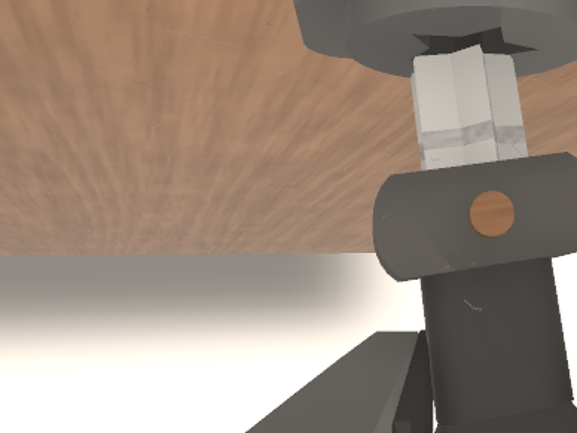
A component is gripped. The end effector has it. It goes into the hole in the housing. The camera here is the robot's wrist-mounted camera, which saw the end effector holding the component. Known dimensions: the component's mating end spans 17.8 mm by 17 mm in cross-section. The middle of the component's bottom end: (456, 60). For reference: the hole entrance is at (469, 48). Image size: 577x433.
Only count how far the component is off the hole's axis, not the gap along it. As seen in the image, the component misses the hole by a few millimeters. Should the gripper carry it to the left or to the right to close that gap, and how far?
To the right, 2.0 mm
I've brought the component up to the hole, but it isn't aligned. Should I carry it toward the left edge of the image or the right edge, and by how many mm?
The right edge, 2.0 mm
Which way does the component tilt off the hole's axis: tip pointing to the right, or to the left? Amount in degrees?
7° left
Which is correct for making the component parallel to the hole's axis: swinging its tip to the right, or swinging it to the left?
right
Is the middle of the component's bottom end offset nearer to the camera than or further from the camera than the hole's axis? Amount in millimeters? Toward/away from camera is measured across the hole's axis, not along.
2.5 mm further
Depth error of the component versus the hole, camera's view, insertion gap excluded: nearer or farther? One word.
farther
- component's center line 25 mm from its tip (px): (477, 212)
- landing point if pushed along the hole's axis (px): (456, 53)
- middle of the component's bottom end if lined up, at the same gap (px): (469, 55)
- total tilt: 7°
